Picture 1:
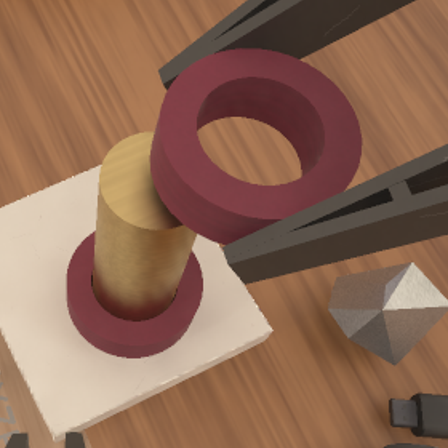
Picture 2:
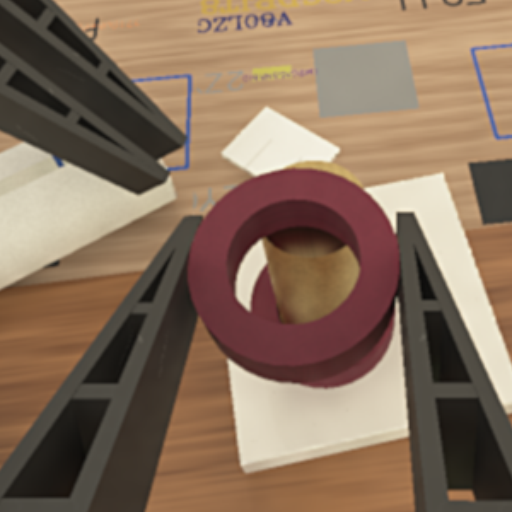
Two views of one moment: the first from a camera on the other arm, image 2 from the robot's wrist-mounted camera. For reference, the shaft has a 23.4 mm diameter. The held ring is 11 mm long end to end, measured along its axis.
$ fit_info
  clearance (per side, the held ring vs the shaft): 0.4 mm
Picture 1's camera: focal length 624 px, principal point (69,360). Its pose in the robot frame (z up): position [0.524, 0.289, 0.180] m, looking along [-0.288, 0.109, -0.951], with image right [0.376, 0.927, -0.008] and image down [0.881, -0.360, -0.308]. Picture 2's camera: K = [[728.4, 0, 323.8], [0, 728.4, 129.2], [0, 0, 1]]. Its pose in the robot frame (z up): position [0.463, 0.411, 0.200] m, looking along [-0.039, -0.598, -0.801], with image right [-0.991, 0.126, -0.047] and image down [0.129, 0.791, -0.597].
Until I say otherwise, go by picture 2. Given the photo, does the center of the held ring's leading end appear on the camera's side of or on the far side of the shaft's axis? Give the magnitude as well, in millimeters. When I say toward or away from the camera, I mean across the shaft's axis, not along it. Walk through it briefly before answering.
Picture 2: bottom at (298,282), shaft at (311,206)
Picture 1: bottom at (242,166), shaft at (156,179)
Let g be the gap along the axis, d the offset away from picture 2's camera, and s the offset to the right in picture 2
s ≈ -4.7 mm
In picture 2 it looks -14.2 mm out along the axis: 0.51 g + 0.86 d + 0.03 s = -14.2
In picture 1 it looks 5.6 mm out along the axis: 0.57 g - 0.48 d + 0.67 s = 5.6
Solving: g = 1.1 mm, d = -17.0 mm
Final answer: Camera's side, 17.0 mm
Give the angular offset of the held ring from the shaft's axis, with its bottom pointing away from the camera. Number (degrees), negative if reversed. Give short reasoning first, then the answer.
If it were straight, the held ring would be seen about 25° from end-on
It's seen about 23° from end-on
Its tail end leans 25 - 23 = 2° towards the camera, so its bottom points away from the camera
Final answer: 2
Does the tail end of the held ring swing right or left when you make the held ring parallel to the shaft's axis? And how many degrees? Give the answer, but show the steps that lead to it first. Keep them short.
Bottom at (298,282)
10 mm back along its center line: (294,261)
If it were straight, that would be at (294,259)
The difference has a component of 0.8 px left
At about 5.53 px/mm, that's 0.8 / 5.53 = 0.1 mm
Its tail end leans asin(0.1 / 10) = 1° that way, so its bottom points right
Final answer: Right, 1°
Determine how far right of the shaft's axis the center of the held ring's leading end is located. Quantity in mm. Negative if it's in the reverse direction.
-4.7
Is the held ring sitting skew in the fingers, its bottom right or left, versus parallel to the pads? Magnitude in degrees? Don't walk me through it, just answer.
0°
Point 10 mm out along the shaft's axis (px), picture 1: (162,148)
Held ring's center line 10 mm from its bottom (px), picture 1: (258,134)
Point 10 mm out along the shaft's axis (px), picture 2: (308,180)
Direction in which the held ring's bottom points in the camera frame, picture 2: [0.06, 0.56, 0.83]
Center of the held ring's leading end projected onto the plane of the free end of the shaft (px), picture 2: (299,285)
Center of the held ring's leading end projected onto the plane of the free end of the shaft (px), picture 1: (241,169)
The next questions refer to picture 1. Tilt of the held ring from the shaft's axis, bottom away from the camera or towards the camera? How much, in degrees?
Towards, 1°
